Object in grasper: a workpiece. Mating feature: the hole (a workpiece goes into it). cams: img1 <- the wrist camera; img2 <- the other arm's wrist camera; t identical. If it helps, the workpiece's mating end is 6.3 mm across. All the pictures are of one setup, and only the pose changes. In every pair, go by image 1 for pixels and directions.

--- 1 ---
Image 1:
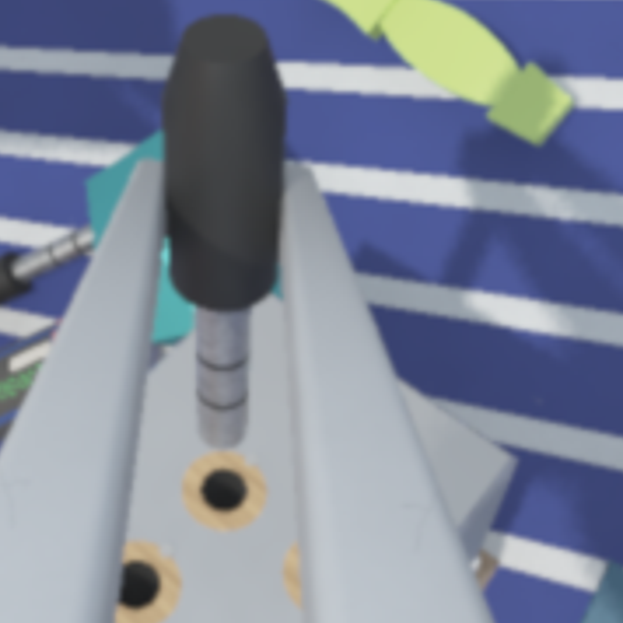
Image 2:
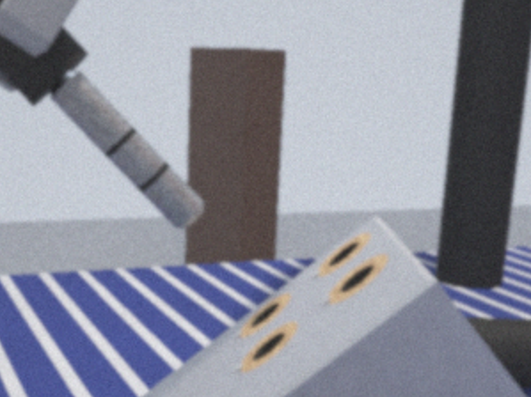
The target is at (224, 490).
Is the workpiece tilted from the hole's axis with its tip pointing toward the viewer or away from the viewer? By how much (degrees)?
5 degrees toward
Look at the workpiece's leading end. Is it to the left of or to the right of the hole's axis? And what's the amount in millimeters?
0.4 mm left
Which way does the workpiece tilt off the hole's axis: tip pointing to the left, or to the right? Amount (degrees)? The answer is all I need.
0 degrees
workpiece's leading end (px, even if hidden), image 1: (222, 431)
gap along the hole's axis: 24.4 mm

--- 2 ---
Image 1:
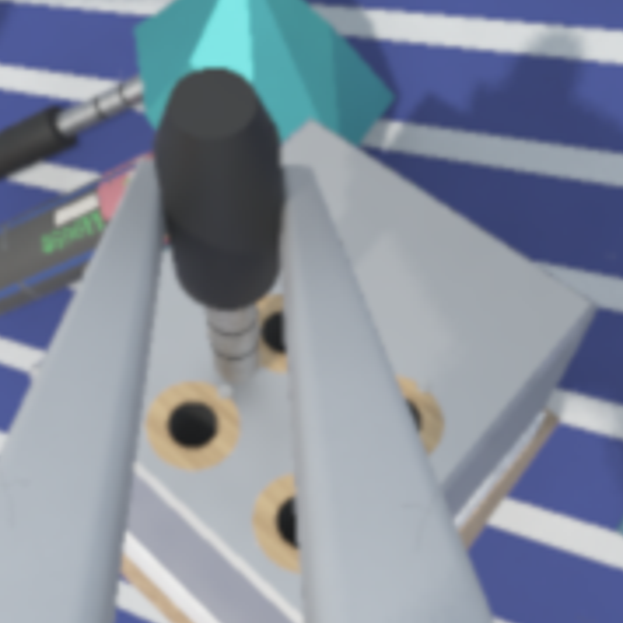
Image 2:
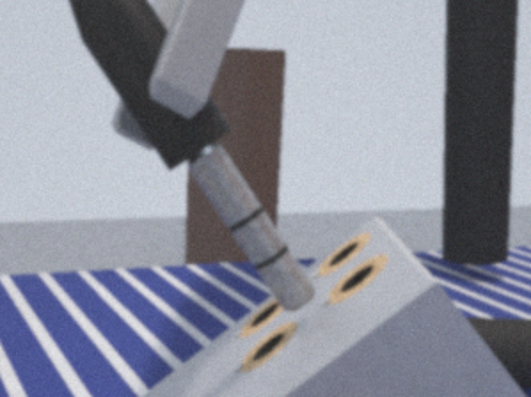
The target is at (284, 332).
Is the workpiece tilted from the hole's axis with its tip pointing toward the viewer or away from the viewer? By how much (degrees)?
6 degrees away
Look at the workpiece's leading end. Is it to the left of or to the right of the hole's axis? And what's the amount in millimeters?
6.4 mm left
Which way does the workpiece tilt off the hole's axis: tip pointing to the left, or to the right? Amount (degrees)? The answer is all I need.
2 degrees right
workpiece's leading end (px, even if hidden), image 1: (236, 363)
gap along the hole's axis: 2.6 mm
